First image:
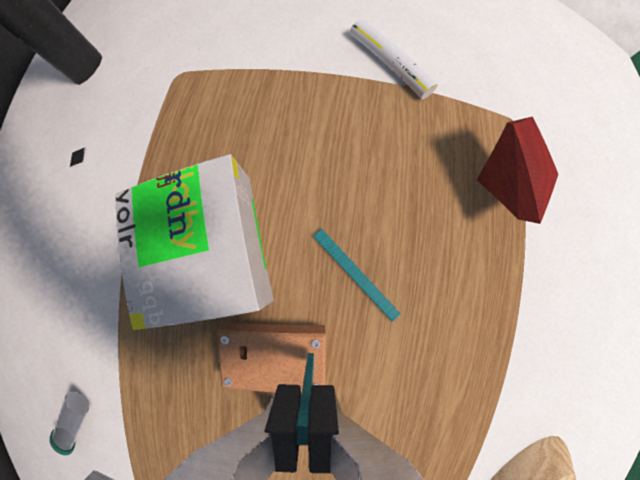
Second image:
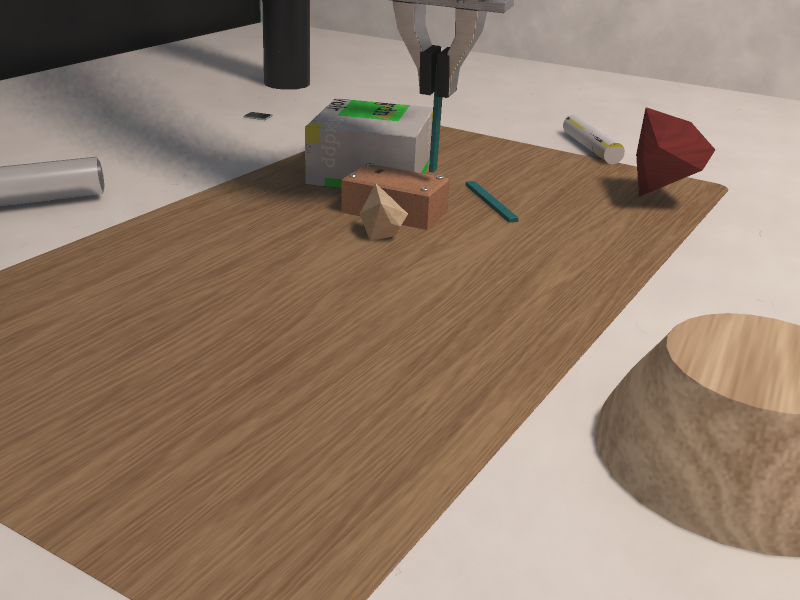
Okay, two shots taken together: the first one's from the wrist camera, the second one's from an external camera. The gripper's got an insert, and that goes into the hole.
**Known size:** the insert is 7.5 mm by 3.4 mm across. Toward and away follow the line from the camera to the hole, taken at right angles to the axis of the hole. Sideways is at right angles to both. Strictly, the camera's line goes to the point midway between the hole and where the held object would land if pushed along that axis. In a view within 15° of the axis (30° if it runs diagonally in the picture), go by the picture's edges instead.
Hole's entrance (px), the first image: (243, 352)
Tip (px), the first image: (310, 359)
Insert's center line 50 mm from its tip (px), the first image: (306, 398)
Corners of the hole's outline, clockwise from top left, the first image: (239, 345), (246, 346), (247, 360), (239, 359)
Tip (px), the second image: (432, 170)
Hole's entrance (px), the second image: (379, 171)
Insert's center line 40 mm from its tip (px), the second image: (437, 111)
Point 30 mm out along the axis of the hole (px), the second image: (380, 128)
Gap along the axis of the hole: 7.0 mm
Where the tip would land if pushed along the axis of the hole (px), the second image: (432, 180)
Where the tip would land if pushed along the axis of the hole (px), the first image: (311, 355)
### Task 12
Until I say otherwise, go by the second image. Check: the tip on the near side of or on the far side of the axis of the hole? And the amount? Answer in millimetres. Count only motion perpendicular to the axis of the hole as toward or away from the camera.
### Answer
Near side, 14.6 mm
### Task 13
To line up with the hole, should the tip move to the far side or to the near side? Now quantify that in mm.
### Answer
Far side, 14.6 mm
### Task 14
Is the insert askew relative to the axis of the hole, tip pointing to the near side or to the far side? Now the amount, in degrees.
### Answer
Near side, 1°
